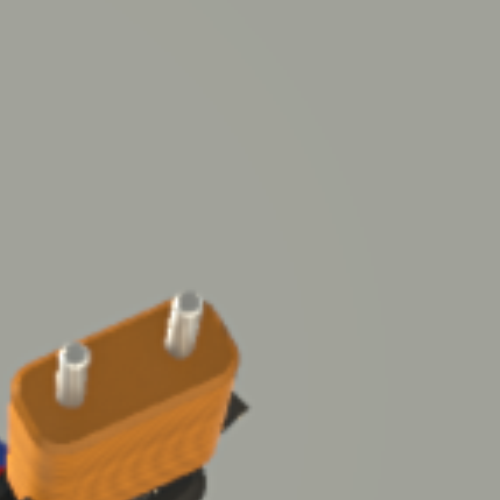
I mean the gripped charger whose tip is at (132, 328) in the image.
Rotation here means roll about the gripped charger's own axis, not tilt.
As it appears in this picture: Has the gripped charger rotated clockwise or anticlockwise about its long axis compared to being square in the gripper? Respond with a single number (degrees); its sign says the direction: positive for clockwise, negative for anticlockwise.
16
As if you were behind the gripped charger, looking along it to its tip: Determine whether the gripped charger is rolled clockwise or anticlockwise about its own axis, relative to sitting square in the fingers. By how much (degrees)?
anticlockwise, 16 deg
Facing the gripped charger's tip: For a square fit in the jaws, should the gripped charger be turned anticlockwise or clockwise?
anticlockwise
